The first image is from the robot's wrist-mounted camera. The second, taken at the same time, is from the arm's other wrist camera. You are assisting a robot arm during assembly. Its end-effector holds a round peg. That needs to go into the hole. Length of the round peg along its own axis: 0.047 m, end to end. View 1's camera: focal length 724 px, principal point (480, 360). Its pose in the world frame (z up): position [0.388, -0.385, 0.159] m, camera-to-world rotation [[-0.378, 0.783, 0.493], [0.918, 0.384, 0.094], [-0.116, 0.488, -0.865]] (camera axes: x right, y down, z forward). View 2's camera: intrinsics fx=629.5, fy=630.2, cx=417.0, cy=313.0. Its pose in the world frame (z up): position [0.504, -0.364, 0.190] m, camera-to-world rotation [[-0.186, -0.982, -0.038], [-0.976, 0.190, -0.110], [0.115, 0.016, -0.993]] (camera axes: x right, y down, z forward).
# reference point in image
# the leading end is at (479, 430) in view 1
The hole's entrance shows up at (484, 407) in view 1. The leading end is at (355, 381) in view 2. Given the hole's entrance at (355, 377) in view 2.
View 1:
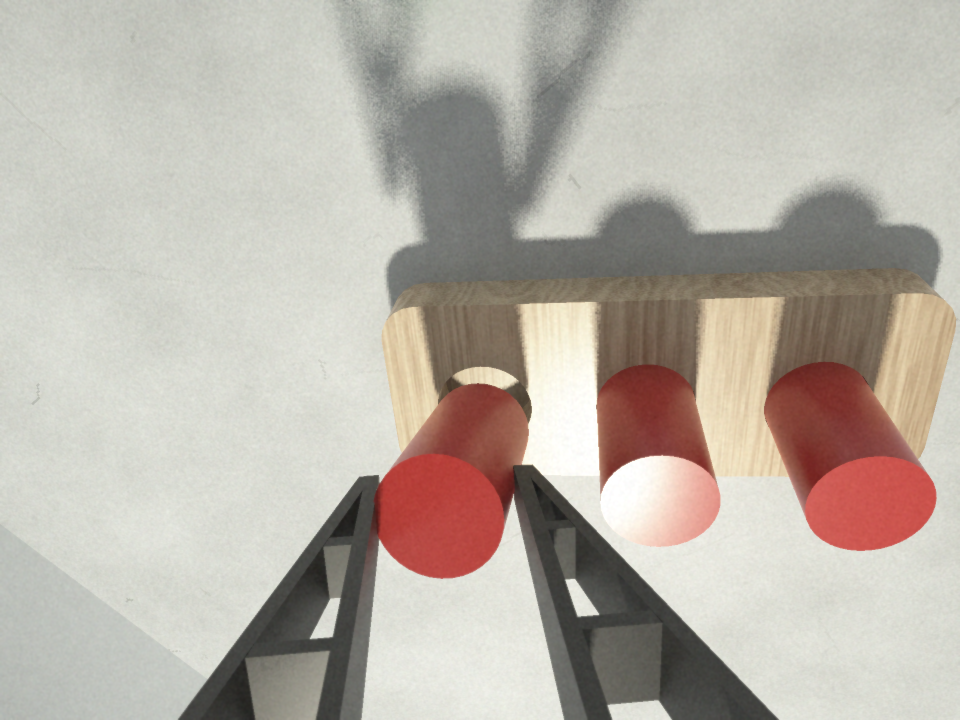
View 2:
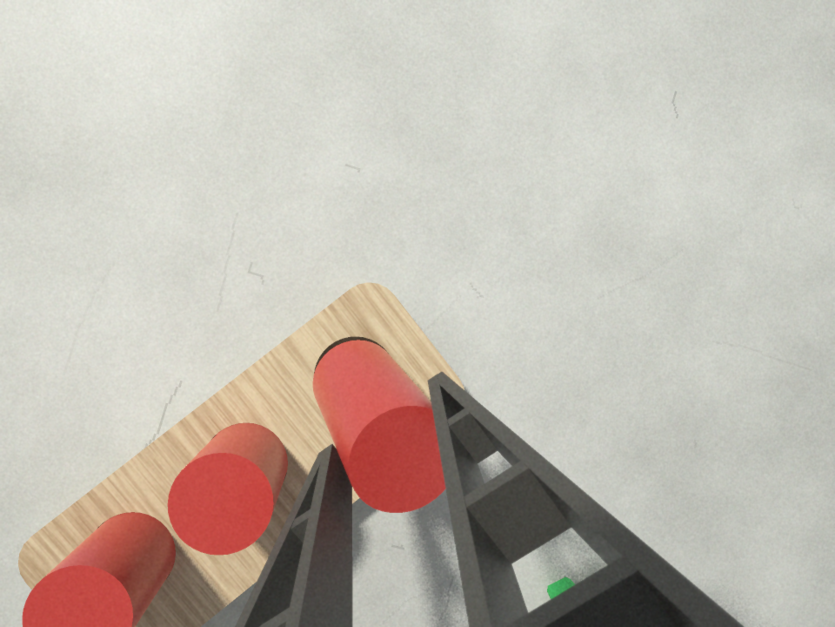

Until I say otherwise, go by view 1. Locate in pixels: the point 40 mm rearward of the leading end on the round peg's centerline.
(445, 501)

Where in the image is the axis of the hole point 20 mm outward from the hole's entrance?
(474, 458)

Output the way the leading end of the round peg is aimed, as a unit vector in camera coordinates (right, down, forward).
[0.15, -0.22, 0.96]

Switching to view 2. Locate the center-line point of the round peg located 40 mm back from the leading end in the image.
(396, 446)

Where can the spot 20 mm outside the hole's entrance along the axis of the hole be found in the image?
(356, 387)

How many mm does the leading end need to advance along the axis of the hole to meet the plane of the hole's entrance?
10 mm

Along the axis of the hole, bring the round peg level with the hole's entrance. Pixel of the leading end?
(355, 377)

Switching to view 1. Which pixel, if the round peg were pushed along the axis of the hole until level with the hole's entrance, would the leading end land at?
(484, 408)

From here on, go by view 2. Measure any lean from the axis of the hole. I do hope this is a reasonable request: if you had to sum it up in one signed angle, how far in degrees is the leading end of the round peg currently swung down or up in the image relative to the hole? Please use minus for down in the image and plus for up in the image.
+12°

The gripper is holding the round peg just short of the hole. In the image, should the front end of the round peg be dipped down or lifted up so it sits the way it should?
down

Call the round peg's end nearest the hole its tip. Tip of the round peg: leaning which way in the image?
Left

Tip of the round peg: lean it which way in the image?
Right
